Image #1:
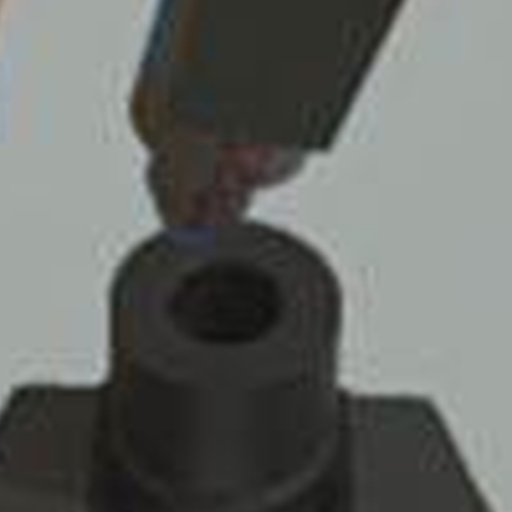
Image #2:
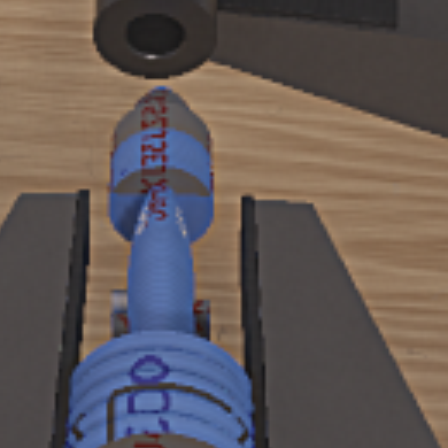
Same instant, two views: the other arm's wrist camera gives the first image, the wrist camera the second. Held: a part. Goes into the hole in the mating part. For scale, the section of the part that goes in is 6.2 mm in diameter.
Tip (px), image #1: (186, 222)
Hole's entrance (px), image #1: (225, 299)
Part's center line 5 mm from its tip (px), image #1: (207, 159)
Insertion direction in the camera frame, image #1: [0.00, 0.81, 0.59]
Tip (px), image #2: (161, 98)
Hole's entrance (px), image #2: (155, 36)
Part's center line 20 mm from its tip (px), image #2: (161, 222)
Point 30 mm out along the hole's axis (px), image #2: (149, 270)
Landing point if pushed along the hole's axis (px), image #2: (162, 51)
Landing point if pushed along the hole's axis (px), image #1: (185, 309)
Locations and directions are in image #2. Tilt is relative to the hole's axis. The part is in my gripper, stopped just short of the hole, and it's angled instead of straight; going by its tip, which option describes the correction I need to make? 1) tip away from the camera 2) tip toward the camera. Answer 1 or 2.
2
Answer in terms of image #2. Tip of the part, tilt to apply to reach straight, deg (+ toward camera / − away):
13°
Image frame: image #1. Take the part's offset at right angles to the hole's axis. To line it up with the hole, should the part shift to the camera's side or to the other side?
the other side
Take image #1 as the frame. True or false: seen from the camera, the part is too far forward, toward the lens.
True
